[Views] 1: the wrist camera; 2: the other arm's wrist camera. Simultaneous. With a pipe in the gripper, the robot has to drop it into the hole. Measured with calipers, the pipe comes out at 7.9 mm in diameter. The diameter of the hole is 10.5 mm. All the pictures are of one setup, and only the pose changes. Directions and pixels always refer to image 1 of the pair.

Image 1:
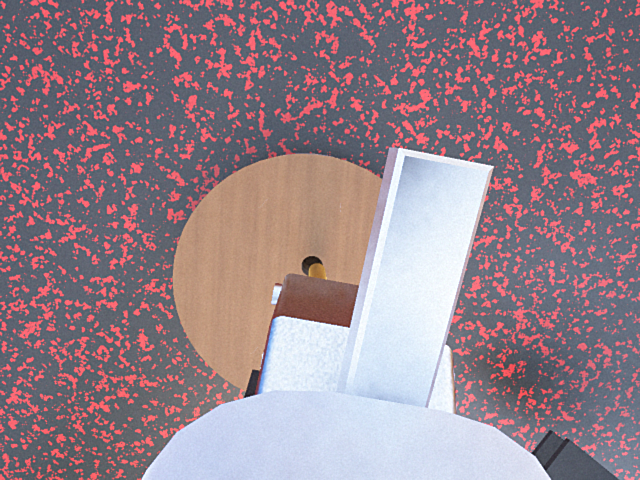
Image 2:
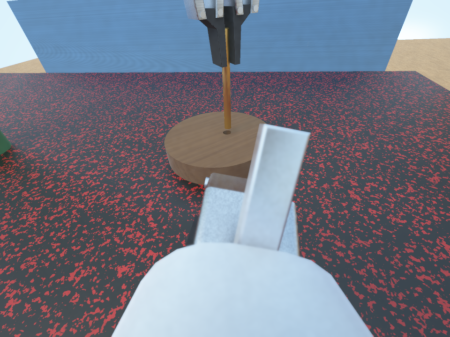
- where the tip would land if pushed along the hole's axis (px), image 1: [317, 267]

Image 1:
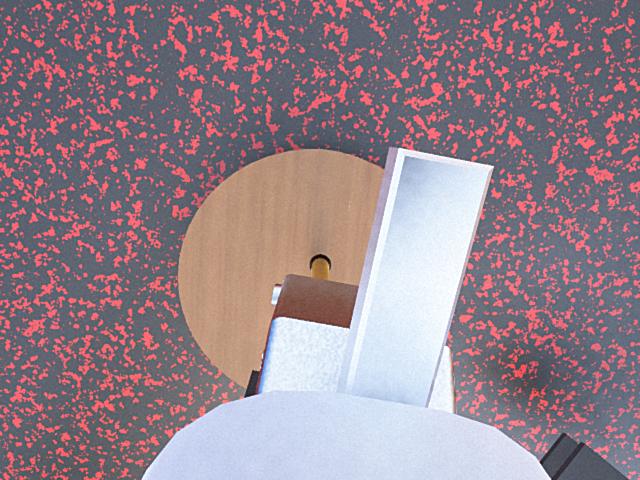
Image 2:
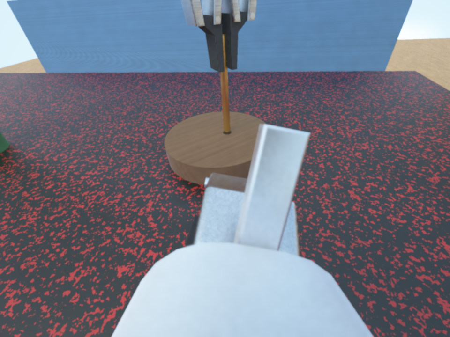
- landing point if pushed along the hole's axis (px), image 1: [320, 264]

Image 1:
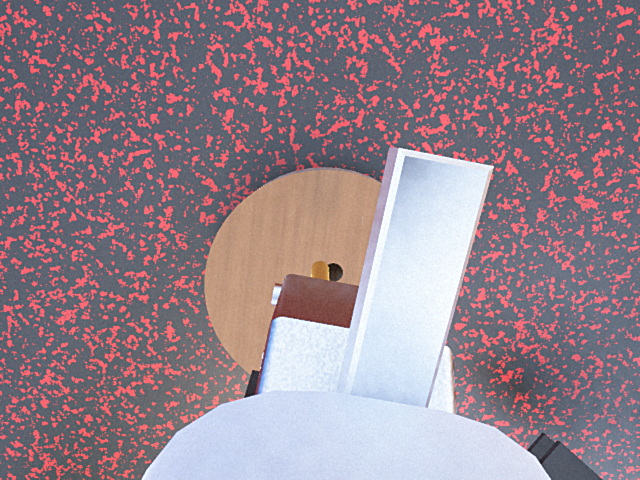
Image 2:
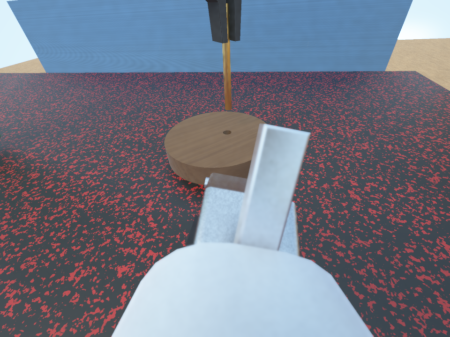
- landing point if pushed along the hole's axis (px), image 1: [320, 255]

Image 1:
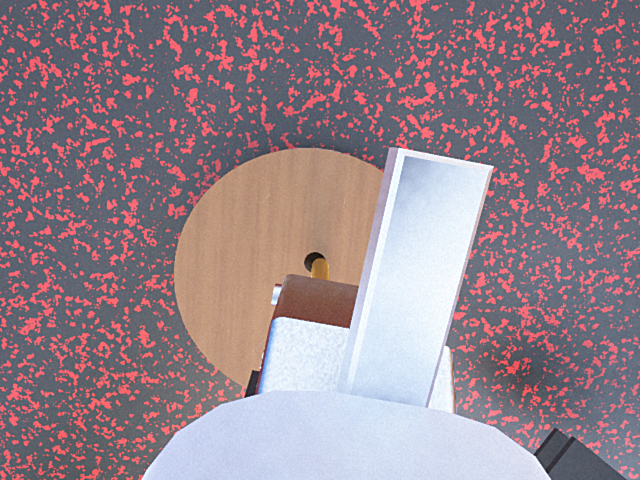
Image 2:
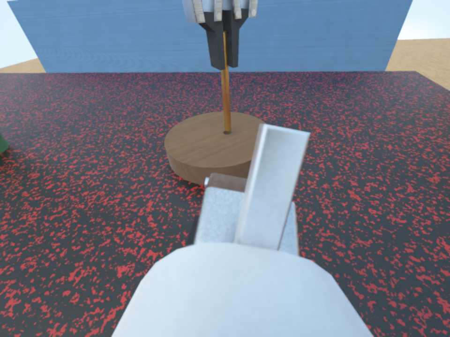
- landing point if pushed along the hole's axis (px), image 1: [320, 263]

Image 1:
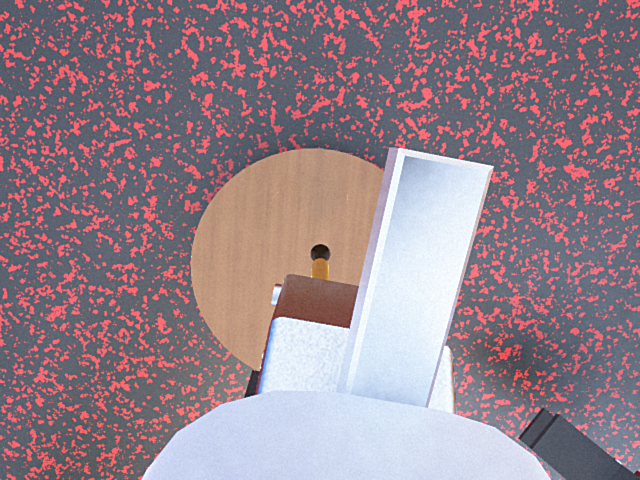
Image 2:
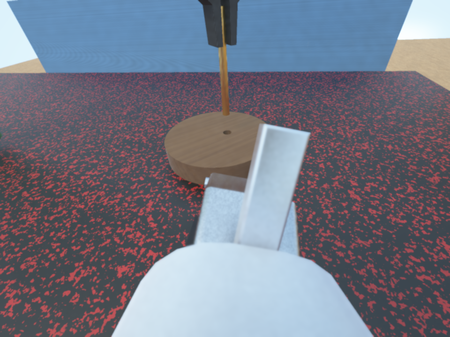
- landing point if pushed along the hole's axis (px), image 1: [320, 253]
